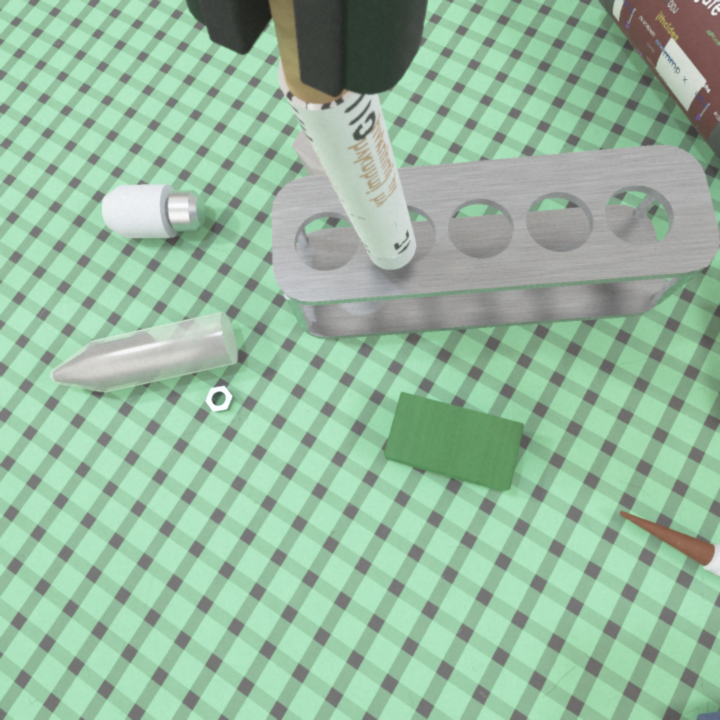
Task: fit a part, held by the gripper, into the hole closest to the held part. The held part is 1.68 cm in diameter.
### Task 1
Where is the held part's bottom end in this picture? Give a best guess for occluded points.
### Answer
x=392, y=247
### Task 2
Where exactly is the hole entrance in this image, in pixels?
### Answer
x=403, y=234
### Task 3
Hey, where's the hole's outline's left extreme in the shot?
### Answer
x=370, y=235
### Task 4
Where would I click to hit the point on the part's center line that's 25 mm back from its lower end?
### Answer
x=381, y=220
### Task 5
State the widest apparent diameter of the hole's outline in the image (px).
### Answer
65
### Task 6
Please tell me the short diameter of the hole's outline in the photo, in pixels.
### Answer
59
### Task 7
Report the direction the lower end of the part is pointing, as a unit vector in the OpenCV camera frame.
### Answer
[0.18, 0.14, 0.97]
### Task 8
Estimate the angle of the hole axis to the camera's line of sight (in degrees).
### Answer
27
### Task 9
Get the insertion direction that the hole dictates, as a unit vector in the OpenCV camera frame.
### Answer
[0.07, 0.26, 0.96]
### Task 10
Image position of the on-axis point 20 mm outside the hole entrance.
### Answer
x=403, y=206
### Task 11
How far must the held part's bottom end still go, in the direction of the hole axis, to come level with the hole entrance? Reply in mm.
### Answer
8 mm
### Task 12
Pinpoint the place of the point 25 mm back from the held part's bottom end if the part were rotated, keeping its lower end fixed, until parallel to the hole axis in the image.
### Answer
x=390, y=210
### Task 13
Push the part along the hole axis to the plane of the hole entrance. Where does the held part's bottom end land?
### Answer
x=392, y=256
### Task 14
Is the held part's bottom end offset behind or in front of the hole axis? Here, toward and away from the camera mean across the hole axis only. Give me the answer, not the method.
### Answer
In front
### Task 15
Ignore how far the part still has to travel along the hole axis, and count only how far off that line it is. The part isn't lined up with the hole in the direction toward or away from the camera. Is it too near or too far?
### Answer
Too near
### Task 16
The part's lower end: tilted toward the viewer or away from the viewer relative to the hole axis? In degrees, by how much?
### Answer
7° away
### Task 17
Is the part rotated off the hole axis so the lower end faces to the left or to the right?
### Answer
Right
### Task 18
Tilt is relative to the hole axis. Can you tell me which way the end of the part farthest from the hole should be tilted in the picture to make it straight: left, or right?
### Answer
Right
